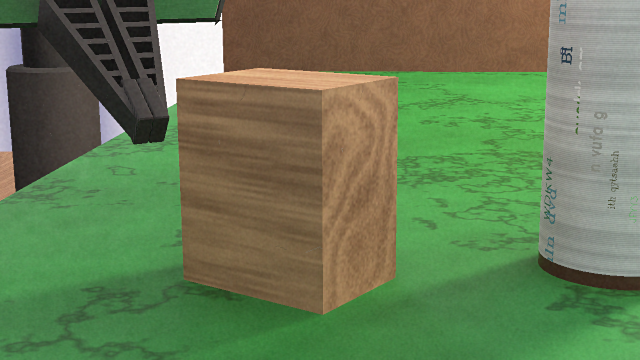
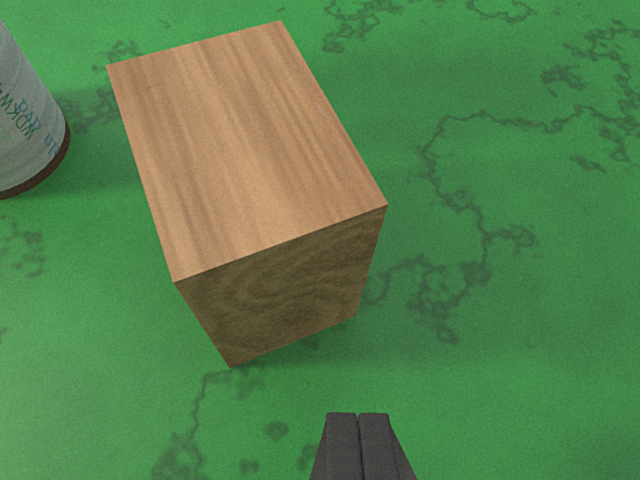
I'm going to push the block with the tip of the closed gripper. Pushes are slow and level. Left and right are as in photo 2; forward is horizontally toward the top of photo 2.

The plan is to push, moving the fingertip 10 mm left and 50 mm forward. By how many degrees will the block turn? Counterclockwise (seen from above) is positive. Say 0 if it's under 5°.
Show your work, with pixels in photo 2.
The push goes from (355, 434) to (308, 224).
In photo 2, it goes mostly up.
The center of mass is at (252, 212). Projected to the push's height, it's at (248, 190).
The push's line passes right of the center of mass.
Pushing up, right of the center of mass, turns it counterclockwise.
Answer: 11

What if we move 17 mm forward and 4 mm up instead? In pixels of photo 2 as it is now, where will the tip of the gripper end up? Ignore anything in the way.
(354, 348)

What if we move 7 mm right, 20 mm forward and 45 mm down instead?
(360, 379)

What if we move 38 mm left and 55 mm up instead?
(29, 382)

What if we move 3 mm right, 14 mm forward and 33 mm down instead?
(354, 393)

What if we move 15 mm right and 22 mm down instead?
(405, 443)

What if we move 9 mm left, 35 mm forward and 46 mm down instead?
(311, 332)
